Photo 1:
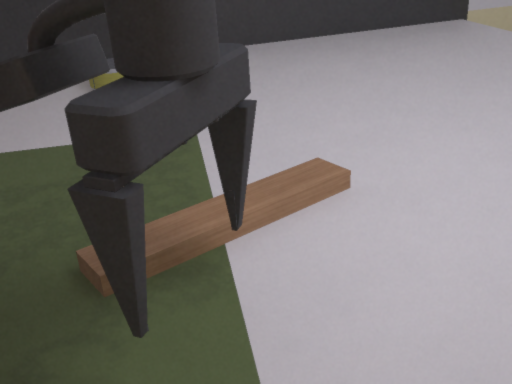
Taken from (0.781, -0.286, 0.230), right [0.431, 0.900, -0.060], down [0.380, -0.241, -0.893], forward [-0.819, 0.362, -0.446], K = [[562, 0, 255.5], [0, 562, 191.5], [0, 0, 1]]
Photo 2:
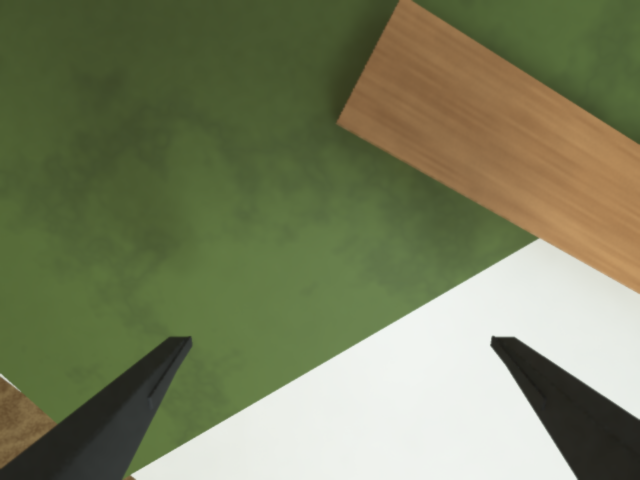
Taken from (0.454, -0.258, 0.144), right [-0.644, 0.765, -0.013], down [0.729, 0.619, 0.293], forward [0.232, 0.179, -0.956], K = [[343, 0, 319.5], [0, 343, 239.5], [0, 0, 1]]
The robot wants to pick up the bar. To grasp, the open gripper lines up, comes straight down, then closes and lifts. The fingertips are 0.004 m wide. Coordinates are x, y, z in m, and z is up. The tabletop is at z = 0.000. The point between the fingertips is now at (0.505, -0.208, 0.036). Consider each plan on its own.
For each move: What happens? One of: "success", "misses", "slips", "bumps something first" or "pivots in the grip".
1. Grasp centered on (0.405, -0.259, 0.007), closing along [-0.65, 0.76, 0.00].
slips
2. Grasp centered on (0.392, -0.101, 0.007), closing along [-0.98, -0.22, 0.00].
success
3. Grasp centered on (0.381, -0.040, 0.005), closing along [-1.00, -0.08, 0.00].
success
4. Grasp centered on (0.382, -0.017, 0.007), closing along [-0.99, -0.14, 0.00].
misses
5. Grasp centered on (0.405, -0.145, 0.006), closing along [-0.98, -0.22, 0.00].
success
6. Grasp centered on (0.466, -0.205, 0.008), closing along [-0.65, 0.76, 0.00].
bumps something first
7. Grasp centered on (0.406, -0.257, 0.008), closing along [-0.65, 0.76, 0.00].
slips
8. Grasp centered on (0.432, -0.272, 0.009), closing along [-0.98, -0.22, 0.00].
misses
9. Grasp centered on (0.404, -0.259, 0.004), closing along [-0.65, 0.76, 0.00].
slips
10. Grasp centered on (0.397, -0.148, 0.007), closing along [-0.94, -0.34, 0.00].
success
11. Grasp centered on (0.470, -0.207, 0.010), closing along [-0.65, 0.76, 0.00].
bumps something first
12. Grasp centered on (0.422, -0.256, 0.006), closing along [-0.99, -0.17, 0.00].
success
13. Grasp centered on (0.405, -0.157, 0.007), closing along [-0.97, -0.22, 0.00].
success
